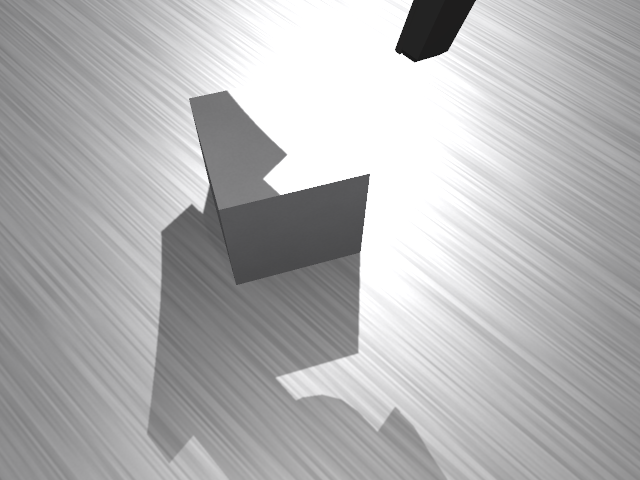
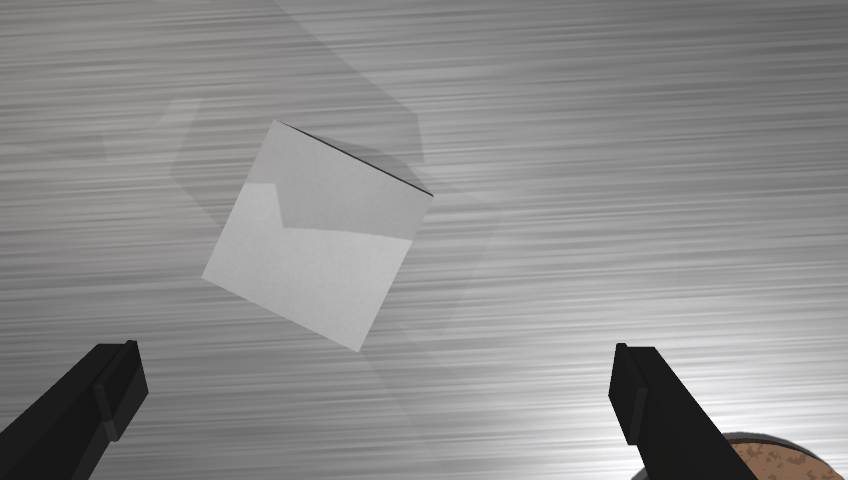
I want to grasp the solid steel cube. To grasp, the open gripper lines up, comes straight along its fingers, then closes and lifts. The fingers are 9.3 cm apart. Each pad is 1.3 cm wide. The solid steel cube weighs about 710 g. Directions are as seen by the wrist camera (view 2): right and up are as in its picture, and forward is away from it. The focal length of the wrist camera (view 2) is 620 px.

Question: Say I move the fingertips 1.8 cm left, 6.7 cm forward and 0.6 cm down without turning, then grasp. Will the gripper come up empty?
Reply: Yes.
